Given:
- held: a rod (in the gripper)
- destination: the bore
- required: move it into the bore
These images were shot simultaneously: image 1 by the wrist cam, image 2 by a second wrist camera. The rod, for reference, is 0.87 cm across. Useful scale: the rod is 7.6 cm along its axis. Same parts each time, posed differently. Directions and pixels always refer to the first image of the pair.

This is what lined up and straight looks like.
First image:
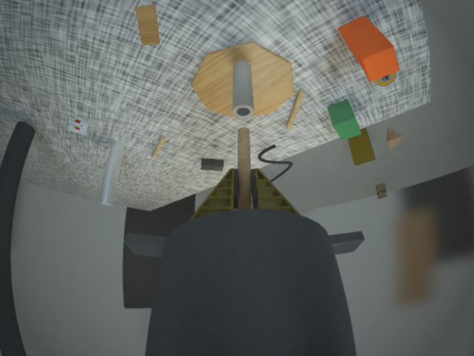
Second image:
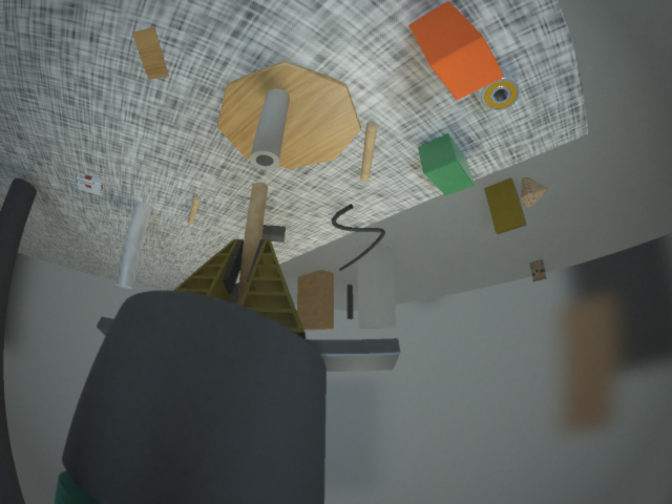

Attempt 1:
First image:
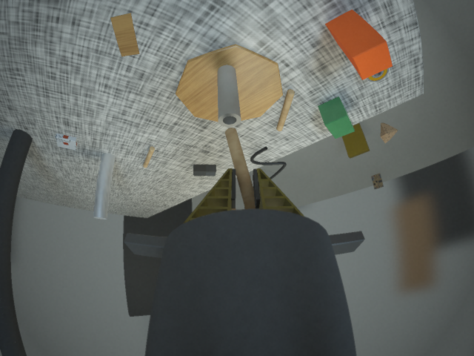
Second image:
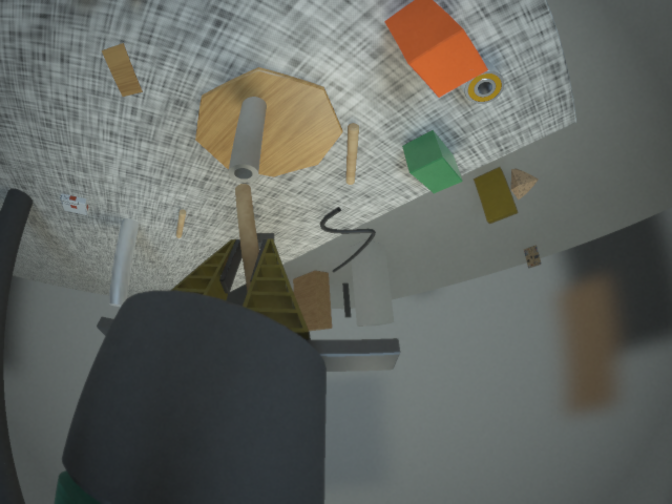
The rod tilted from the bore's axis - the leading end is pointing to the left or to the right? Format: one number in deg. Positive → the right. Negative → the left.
-10

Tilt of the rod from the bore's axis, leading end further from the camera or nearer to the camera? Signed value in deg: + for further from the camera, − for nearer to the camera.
-1

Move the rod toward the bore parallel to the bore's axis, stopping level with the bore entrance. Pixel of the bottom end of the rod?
(229, 121)

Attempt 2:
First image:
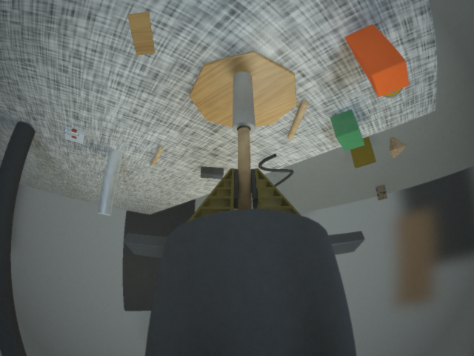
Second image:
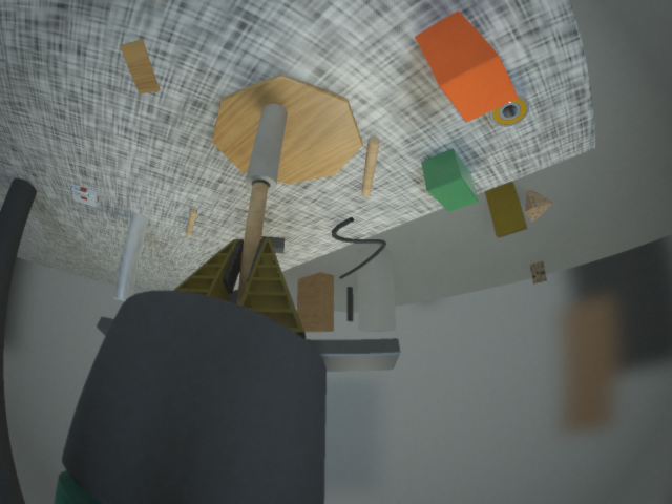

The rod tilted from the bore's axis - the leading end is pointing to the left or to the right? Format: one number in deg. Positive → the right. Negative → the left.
0

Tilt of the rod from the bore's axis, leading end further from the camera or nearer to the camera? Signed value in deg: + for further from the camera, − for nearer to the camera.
0

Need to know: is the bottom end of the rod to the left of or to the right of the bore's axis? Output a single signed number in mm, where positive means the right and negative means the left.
-0.1

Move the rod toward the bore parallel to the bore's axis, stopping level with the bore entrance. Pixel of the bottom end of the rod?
(243, 129)

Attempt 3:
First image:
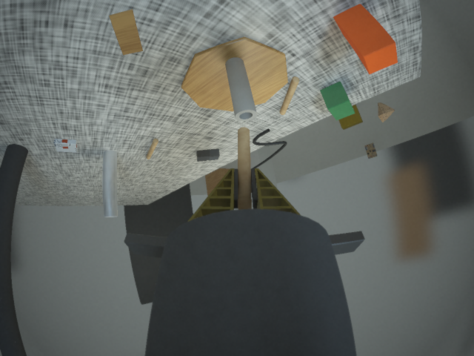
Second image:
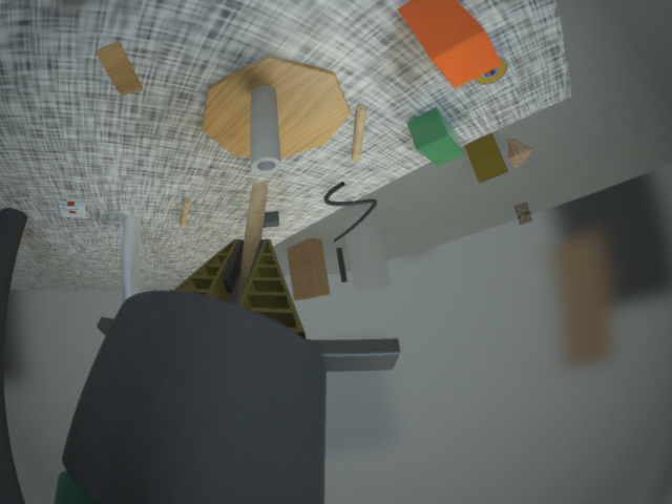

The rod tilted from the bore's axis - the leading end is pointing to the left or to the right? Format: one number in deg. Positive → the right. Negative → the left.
8

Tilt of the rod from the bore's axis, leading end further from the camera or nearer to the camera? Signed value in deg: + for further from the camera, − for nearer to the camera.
9

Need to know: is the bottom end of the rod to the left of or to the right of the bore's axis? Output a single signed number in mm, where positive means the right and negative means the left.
-3.8

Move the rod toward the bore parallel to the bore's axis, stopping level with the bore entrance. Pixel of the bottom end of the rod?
(241, 116)

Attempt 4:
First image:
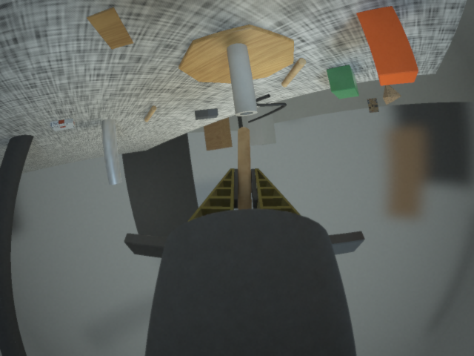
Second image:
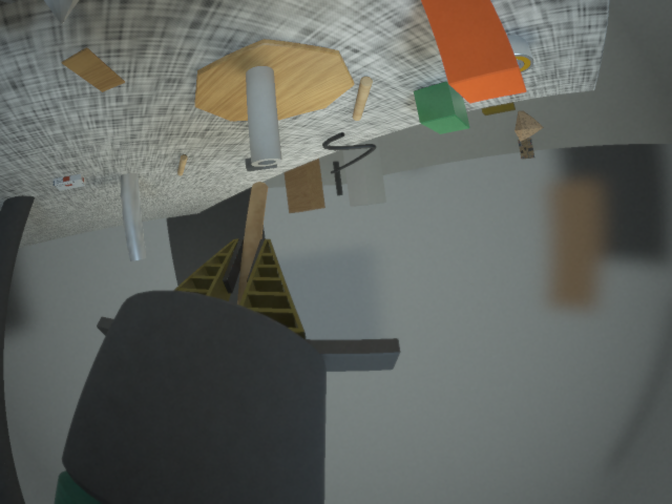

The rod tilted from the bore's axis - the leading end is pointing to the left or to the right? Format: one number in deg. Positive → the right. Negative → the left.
5

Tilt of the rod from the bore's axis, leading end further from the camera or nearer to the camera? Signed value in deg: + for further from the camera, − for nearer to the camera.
28

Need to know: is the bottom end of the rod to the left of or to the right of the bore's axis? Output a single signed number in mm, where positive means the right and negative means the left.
-3.7

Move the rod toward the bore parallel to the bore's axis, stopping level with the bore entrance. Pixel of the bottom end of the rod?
(241, 113)
